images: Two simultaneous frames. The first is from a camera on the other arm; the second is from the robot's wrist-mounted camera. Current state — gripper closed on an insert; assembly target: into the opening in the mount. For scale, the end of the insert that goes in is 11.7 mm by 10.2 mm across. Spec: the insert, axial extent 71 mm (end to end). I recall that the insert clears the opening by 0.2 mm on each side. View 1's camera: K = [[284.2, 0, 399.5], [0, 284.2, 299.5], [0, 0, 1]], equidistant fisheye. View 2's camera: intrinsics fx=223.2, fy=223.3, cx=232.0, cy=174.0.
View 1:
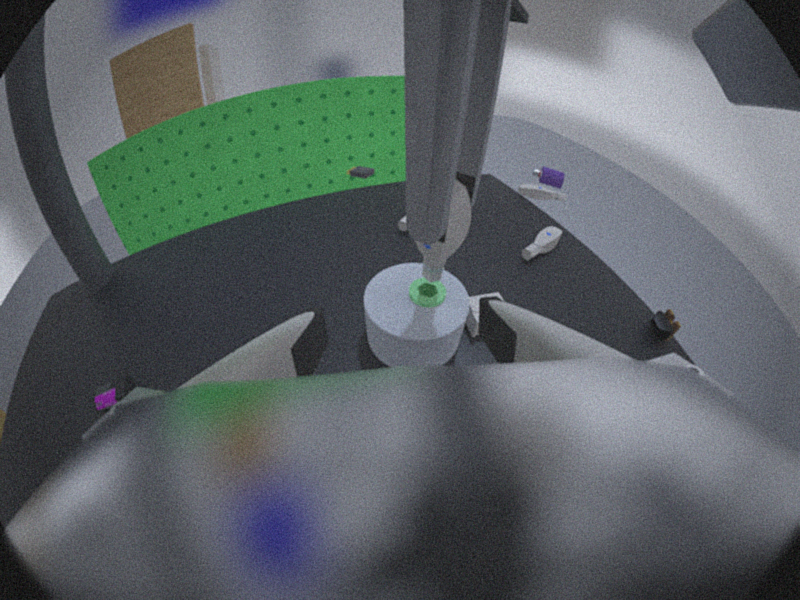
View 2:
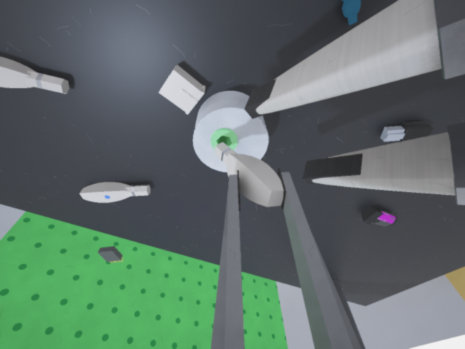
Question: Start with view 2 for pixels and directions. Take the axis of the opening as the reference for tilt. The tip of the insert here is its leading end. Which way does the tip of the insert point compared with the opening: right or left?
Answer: Left
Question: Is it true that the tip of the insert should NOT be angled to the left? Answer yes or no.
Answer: yes
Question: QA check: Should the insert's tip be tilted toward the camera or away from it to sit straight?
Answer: The tip should be tilted 14° toward the camera.
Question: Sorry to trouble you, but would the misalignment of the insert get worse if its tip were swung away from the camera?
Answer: Yes
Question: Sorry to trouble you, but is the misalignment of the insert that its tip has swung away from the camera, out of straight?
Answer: Yes
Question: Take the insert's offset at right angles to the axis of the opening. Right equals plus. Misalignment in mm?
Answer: -2 mm
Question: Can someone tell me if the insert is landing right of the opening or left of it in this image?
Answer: It's landing left of it.
